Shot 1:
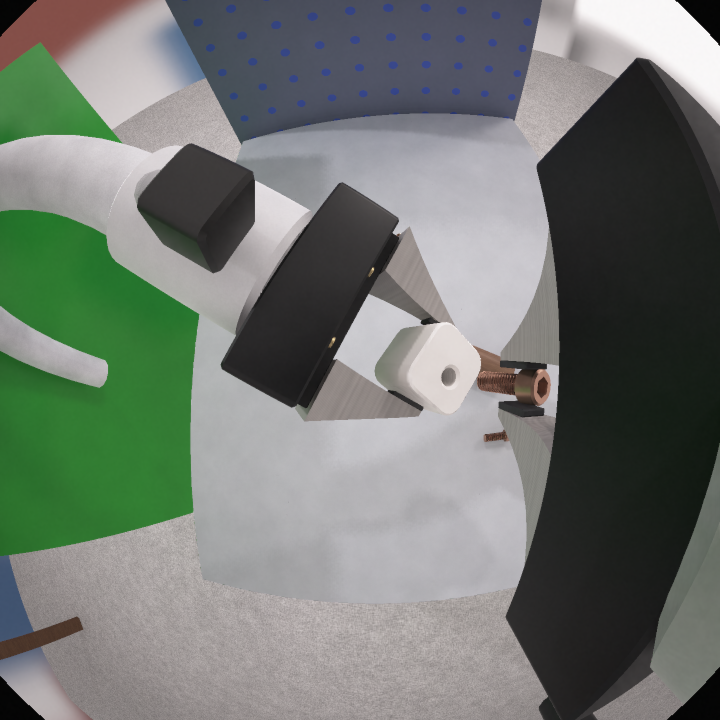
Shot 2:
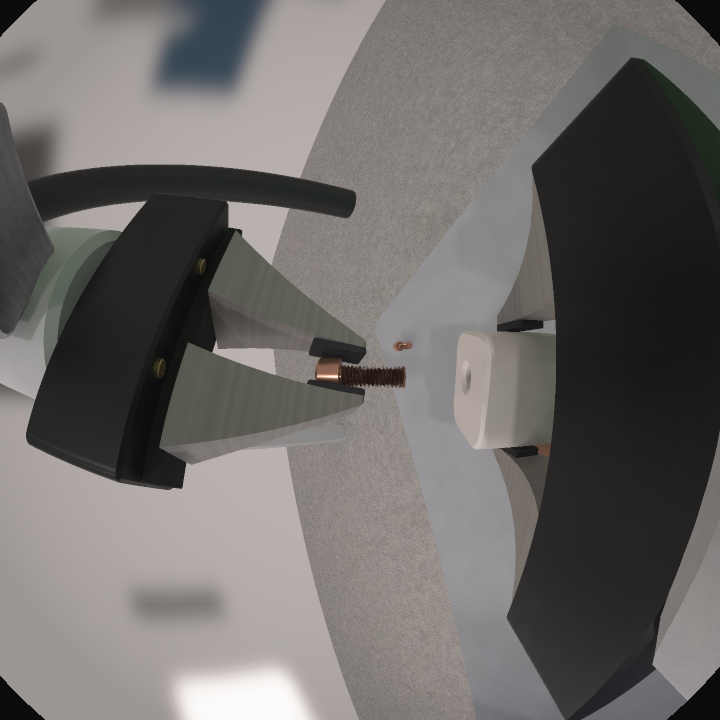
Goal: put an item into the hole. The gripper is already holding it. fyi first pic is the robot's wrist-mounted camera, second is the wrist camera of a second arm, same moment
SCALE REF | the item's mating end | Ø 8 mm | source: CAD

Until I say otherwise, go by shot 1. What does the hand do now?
It's lined up and straight, so guide it straight in.
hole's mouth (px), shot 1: (450, 377)
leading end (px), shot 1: (483, 381)
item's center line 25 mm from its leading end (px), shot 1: (532, 386)
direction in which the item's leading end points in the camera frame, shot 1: [-0.36, -0.01, 0.93]
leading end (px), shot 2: (404, 377)
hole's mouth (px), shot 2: (465, 377)
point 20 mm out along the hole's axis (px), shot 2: (408, 377)
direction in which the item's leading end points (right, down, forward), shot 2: [1.00, 0.01, -0.08]
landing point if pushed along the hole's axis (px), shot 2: (465, 377)
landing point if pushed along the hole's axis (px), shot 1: (450, 377)

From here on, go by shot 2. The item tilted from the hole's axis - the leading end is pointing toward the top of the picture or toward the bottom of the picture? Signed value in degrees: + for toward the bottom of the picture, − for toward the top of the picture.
0
